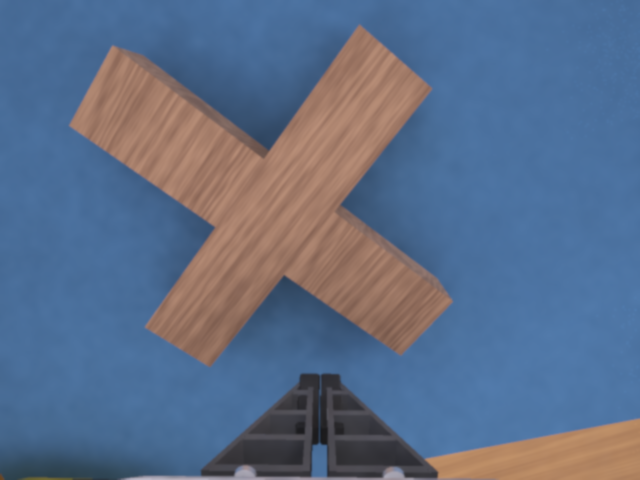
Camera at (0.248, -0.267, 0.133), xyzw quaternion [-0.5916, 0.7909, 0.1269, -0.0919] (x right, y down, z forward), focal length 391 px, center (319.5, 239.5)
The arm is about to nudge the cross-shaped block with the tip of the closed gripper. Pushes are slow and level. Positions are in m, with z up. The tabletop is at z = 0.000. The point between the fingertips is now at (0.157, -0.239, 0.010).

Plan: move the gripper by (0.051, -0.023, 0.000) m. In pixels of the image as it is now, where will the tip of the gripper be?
(342, 241)

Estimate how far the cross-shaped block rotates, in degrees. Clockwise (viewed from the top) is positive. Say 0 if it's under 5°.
-24

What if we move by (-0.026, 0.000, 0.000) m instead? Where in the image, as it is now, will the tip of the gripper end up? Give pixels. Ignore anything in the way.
(338, 435)
